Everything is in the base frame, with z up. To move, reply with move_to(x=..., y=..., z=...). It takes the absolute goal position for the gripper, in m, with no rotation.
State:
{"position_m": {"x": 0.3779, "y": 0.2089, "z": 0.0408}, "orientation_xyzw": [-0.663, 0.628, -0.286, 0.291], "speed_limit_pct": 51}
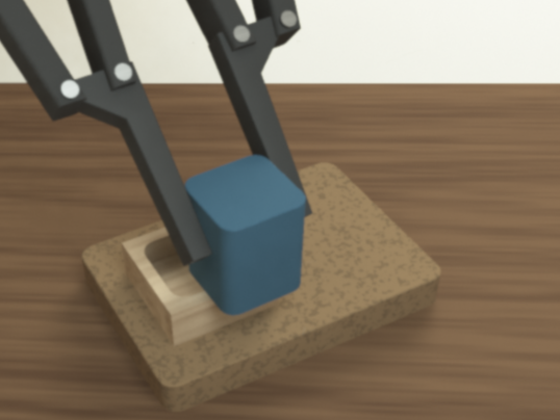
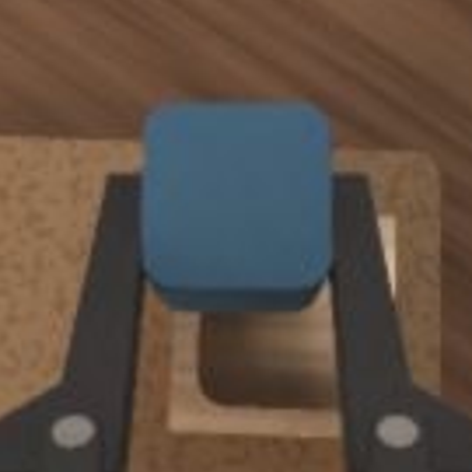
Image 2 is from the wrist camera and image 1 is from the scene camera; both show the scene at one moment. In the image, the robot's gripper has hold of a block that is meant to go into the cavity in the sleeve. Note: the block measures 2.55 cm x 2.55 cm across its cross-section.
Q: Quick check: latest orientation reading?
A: [-0.663, 0.628, -0.286, 0.291]

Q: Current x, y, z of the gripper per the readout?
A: {"x": 0.3779, "y": 0.2089, "z": 0.0408}

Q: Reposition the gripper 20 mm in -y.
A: move_to(x=0.3779, y=0.1889, z=0.0408)
